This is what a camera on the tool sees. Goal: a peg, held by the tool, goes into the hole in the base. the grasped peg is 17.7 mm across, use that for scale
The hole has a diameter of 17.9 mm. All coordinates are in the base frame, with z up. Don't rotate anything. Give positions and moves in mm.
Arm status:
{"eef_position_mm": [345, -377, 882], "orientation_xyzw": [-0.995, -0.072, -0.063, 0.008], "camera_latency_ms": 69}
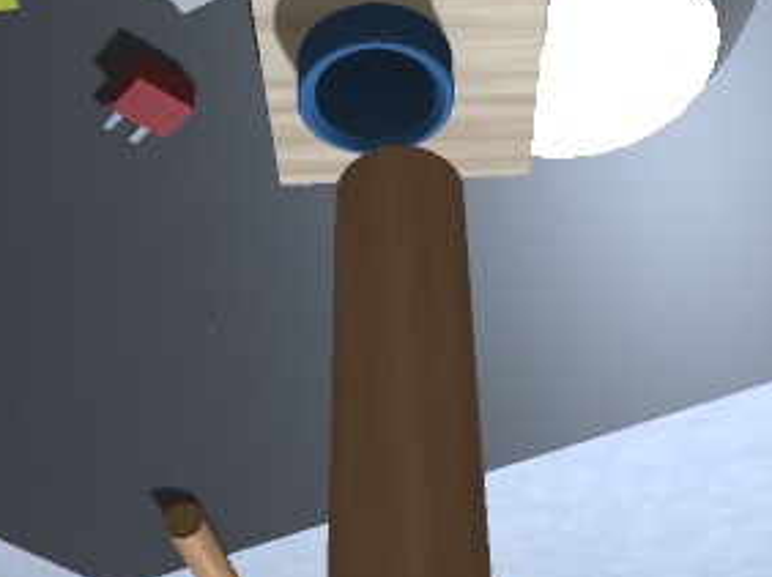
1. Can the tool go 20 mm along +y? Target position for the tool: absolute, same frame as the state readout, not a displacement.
[345, -357, 882]

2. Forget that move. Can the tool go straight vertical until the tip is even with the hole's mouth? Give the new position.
[345, -377, 863]
